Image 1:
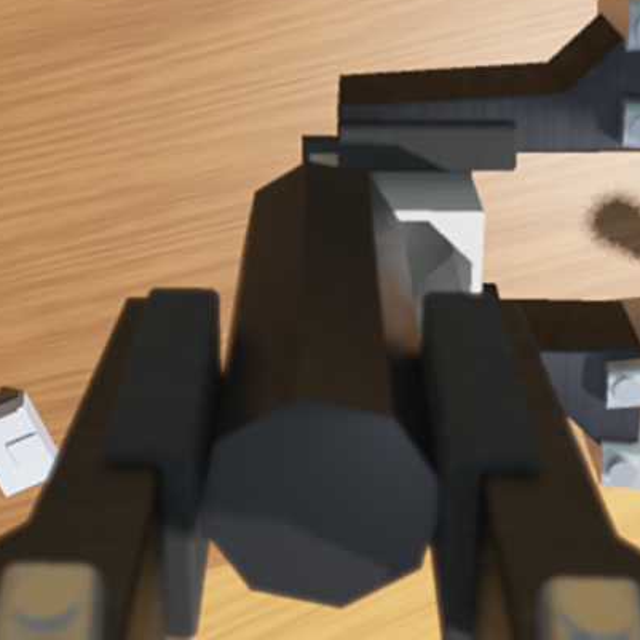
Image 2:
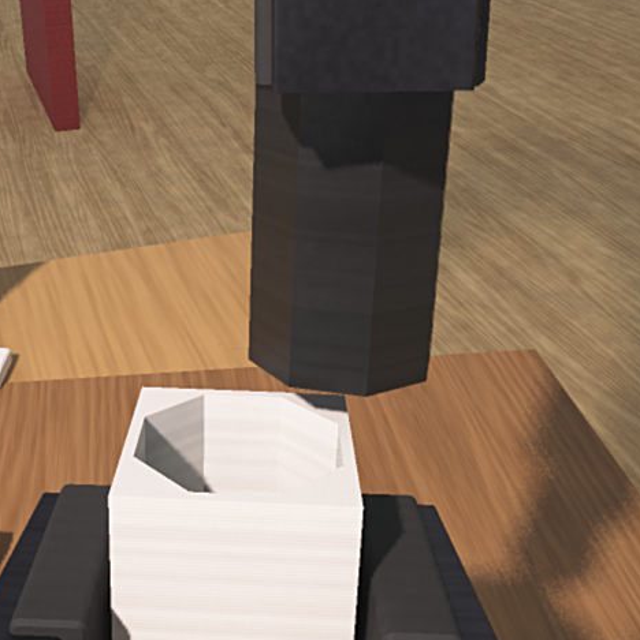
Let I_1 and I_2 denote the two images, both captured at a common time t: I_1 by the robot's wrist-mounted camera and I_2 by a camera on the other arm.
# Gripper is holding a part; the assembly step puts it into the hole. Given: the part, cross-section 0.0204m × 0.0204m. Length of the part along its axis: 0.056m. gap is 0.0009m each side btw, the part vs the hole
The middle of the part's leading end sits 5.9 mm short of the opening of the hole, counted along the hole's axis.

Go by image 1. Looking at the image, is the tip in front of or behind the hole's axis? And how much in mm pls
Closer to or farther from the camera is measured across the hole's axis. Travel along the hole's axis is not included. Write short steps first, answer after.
Image 1: tip at (321, 234), hole at (394, 290)
Image 2: tip at (340, 356), hole at (239, 439)
Let g be the gap along the axis, d the offset away from image 1's camera, and s the offset to the right in image 1
s ≈ -9.7 mm
In image 1 it looks -8.6 mm out along the axis: 0.47 g + 0.88 d + 0.06 s = -8.6
In image 2 it looks 10.1 mm out along the axis: 0.88 g - 0.02 d - 0.48 s = 10.1
Solving: g = 5.9 mm, d = -12.3 mm
Answer: 12.3 mm in front

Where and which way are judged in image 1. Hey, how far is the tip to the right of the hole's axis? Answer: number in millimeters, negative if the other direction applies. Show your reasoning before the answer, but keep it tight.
Tip at (321, 234), hole at (394, 290)
Gap along the axis ≈ 5.9 mm
Pushed straight in, it lands at (321, 216)
Its miss has a component of 67.7 px to the left
Scale that way ≈ 6.97 px/mm
Offset = 67.7 / 6.97 = 9.7 mm
Answer: -9.7
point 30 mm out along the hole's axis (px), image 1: (409, 410)
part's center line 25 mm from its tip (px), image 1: (320, 326)
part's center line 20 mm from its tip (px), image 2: (350, 191)
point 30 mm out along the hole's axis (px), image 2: (245, 173)
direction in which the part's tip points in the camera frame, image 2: [-0.01, 0.95, 0.31]
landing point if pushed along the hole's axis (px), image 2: (337, 401)
